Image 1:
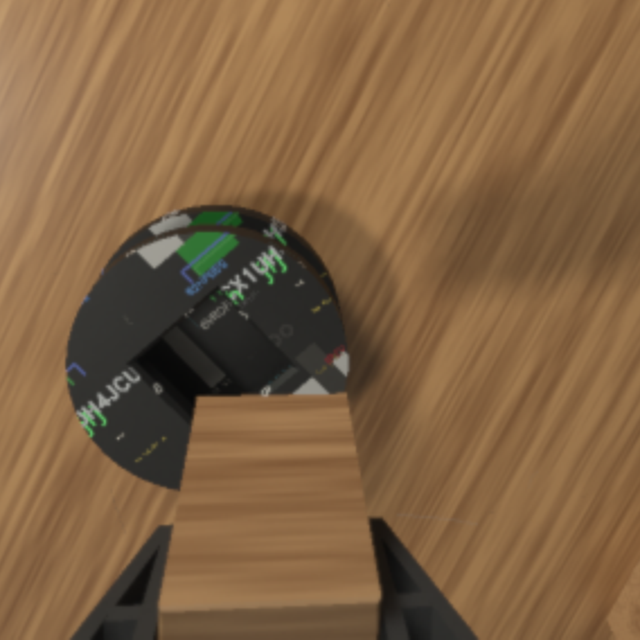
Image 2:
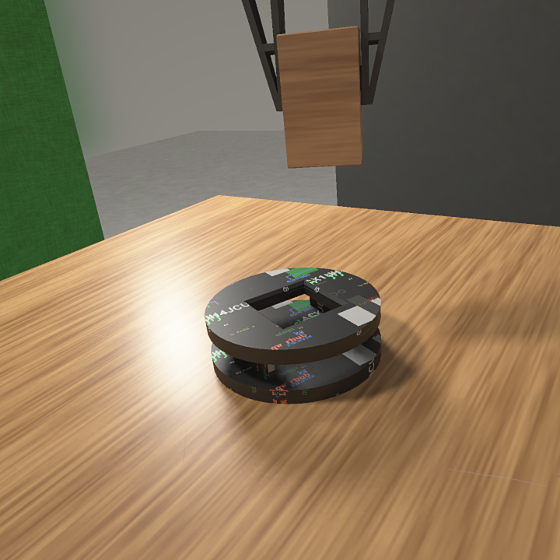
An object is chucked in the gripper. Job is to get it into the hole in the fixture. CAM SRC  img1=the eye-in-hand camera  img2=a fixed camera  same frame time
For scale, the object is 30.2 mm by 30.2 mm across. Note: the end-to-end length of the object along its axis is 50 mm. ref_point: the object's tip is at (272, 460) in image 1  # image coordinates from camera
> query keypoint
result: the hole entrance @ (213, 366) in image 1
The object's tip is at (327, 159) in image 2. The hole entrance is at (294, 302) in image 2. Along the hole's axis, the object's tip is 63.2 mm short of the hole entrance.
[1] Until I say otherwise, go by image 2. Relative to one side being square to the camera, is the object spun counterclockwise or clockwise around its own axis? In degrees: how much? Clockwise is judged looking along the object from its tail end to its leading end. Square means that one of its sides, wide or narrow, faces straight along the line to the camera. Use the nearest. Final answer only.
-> 6° clockwise
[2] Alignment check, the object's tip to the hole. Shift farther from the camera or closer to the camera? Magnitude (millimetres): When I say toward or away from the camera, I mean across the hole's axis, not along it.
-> 11.1 mm closer
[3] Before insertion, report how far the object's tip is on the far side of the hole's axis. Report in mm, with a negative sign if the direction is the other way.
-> 11.1
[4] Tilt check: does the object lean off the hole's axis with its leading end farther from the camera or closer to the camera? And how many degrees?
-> 1° farther
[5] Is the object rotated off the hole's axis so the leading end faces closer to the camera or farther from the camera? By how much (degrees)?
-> 1° farther
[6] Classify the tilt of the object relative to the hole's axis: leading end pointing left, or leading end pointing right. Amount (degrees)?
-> 0°
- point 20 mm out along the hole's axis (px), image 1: (206, 405)
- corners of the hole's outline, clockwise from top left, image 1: (133, 363), (217, 292), (291, 369), (209, 438)
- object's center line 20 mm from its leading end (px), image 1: (271, 533)
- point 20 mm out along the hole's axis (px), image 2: (291, 263)
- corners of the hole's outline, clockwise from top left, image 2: (247, 301), (303, 281), (343, 303), (283, 326)
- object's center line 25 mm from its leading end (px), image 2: (323, 98)
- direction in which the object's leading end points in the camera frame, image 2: [0.09, 0.90, 0.42]
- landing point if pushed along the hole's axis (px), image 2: (334, 289)
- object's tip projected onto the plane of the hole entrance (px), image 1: (274, 321)
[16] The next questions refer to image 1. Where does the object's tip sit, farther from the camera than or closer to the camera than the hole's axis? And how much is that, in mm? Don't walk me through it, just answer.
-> 15.3 mm closer
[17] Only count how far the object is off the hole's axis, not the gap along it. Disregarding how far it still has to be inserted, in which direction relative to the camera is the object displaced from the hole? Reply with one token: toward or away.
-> toward
